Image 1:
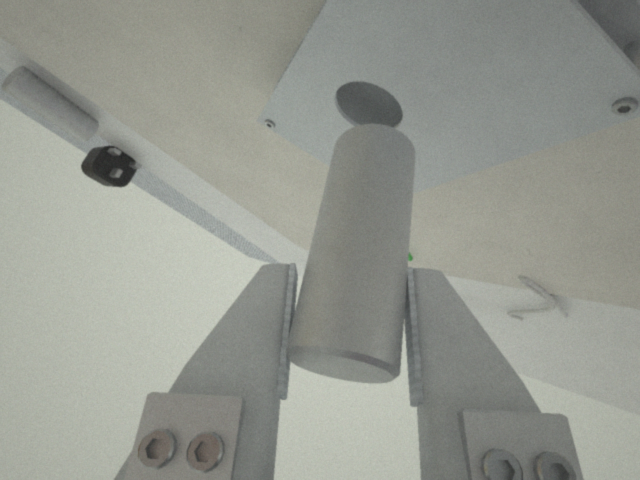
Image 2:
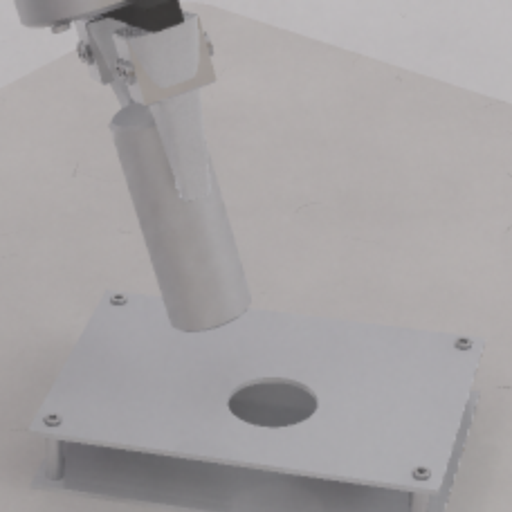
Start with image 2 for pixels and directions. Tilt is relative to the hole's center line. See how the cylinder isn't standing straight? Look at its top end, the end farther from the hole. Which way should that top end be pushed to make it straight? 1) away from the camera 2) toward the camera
2
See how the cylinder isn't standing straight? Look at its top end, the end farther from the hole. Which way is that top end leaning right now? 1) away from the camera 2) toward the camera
1
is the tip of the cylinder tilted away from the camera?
no
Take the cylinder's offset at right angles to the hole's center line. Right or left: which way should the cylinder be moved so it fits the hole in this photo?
right
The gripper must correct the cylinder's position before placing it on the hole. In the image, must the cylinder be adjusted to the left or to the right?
To the right
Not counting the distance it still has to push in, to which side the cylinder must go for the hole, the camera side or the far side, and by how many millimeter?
To the camera side, 5 mm.
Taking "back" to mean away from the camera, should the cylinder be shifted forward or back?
forward
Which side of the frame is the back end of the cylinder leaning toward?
Left
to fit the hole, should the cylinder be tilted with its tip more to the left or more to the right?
left
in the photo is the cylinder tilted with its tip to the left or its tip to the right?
right
